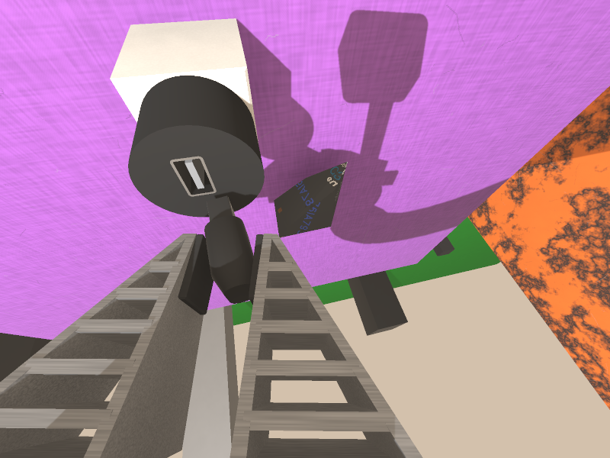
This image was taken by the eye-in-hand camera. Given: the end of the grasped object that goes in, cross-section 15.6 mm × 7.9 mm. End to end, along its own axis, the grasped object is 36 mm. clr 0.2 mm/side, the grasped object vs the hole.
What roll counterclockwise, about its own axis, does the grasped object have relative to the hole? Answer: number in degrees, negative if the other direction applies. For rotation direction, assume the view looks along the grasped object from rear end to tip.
1
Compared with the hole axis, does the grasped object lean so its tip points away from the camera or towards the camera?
away
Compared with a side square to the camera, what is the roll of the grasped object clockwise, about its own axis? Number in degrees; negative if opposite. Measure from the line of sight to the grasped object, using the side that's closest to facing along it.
-8
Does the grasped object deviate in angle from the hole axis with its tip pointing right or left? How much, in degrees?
left, 6°
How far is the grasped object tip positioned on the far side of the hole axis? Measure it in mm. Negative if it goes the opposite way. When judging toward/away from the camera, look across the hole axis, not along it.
13.7
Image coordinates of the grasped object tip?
(222, 211)
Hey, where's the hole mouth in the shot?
(195, 178)
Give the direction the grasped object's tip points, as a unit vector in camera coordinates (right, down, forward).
[-0.34, -0.77, 0.55]
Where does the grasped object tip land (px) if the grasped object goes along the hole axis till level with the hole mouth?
(222, 203)
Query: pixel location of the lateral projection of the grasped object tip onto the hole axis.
(195, 186)
